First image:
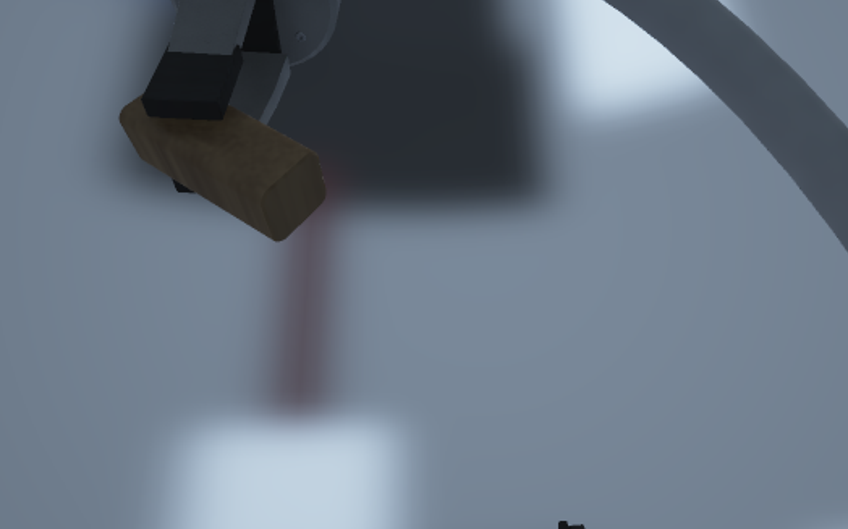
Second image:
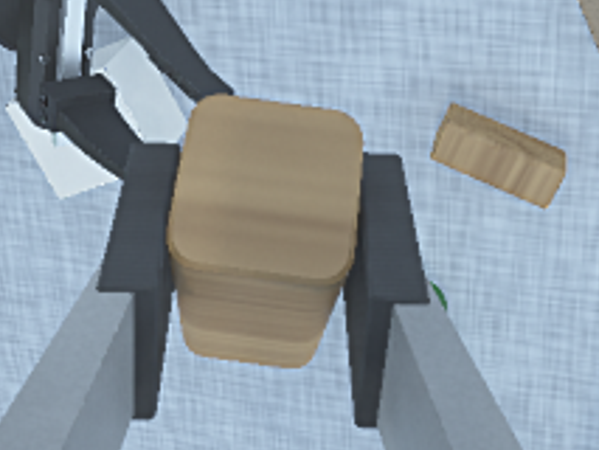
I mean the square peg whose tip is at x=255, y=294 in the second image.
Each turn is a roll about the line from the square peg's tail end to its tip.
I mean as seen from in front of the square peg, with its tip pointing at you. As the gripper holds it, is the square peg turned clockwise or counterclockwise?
Counterclockwise

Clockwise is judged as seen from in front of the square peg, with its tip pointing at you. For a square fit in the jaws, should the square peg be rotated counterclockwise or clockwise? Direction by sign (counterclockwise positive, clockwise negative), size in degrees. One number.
-5.2

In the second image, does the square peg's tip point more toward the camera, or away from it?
Away
